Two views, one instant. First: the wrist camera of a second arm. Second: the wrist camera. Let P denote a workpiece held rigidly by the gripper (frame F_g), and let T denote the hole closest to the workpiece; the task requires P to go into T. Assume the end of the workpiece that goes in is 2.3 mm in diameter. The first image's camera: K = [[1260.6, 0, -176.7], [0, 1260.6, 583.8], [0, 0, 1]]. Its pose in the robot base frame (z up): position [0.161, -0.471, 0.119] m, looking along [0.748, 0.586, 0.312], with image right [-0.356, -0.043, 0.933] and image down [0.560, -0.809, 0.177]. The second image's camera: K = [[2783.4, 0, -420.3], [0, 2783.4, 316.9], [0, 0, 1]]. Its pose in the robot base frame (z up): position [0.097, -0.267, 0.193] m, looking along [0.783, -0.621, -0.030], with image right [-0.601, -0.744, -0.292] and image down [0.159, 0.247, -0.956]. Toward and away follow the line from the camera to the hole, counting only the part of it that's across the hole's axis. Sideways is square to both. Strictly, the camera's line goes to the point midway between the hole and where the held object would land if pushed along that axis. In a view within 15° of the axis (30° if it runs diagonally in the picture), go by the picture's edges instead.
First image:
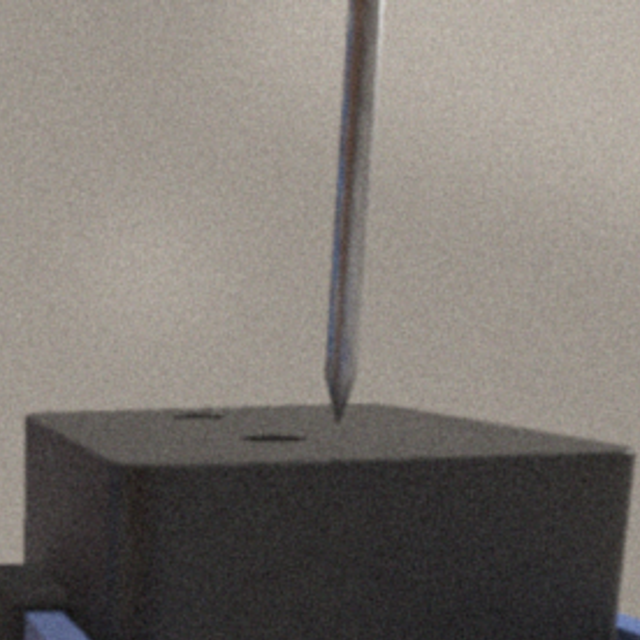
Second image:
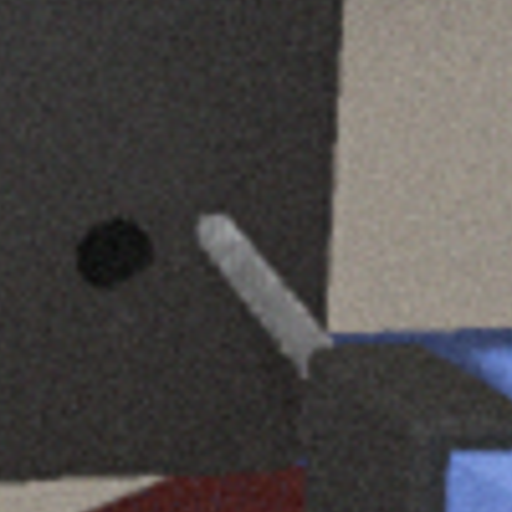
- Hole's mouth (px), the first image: (273, 438)
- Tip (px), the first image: (337, 422)
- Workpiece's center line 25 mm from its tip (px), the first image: (361, 65)
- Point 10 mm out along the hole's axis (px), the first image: (279, 308)
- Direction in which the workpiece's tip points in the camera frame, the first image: [0.02, 0.98, 0.22]
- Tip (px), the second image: (203, 217)
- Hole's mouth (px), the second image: (115, 256)
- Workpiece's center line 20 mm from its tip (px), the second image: (279, 311)
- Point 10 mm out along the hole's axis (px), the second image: (145, 303)
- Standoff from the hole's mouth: 2 mm
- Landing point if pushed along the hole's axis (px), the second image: (197, 210)
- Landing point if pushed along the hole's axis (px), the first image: (336, 444)

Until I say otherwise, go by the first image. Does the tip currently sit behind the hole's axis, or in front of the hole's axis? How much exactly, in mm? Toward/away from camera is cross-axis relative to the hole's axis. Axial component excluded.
In front, 4 mm
